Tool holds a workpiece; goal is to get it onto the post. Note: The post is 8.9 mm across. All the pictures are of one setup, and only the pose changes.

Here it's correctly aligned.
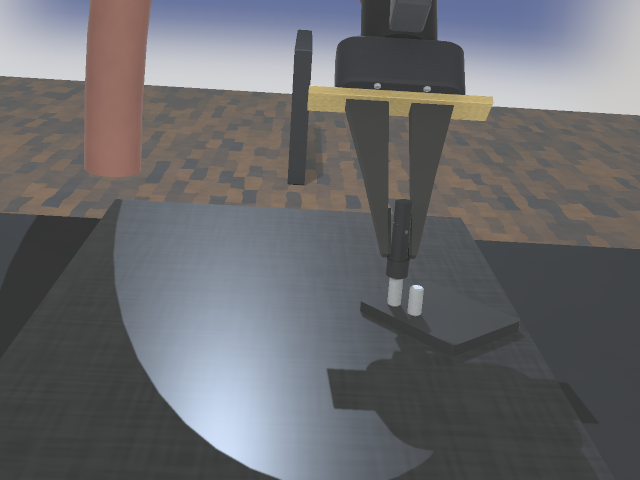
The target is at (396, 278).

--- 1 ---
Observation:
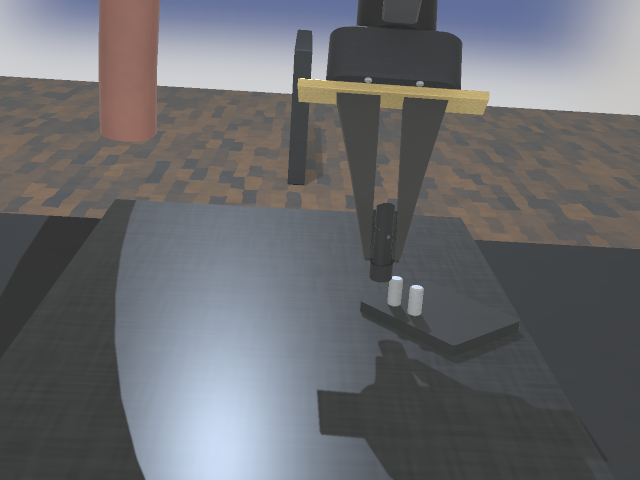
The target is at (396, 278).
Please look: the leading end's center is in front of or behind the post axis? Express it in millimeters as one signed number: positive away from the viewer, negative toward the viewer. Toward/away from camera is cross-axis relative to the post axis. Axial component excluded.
-7.8

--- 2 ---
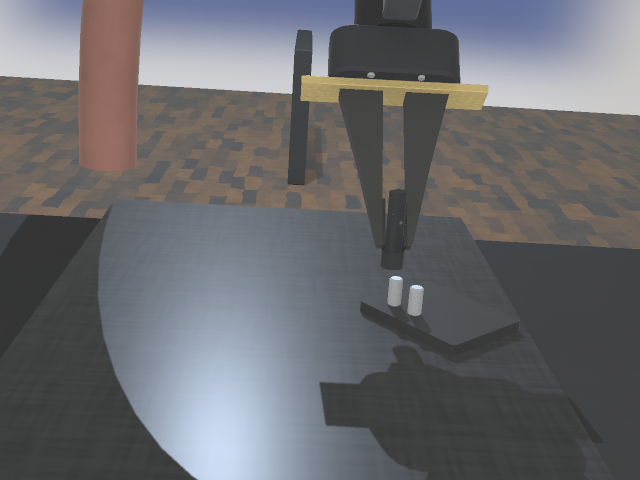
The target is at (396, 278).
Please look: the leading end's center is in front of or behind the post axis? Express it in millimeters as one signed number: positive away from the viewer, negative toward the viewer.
-5.0

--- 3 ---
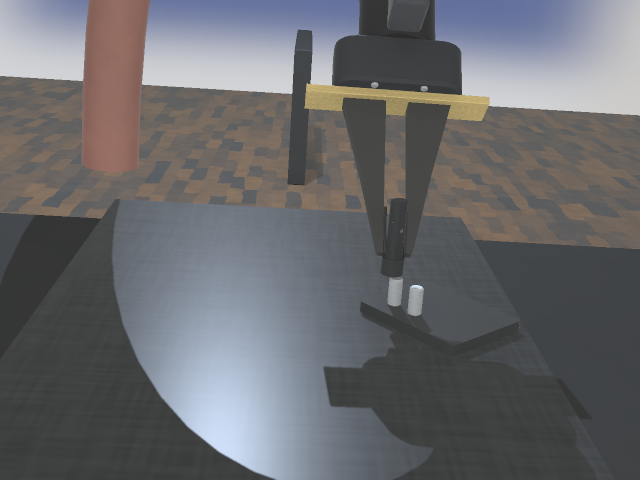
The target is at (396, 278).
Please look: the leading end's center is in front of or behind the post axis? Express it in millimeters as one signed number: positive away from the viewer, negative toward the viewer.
3.0

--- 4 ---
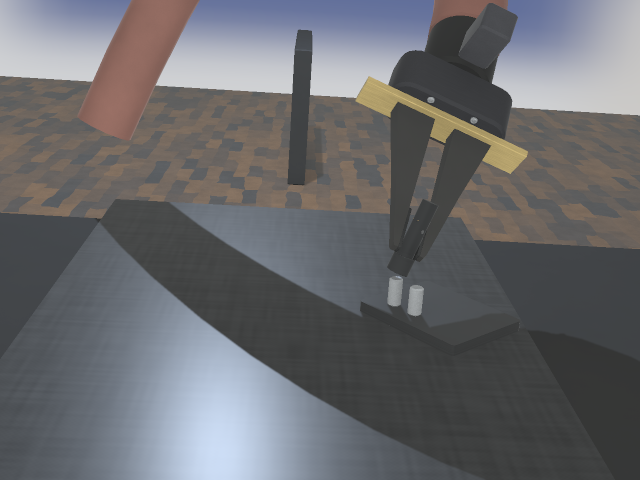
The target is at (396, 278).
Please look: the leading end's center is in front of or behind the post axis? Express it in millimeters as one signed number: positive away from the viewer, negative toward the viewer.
-1.6
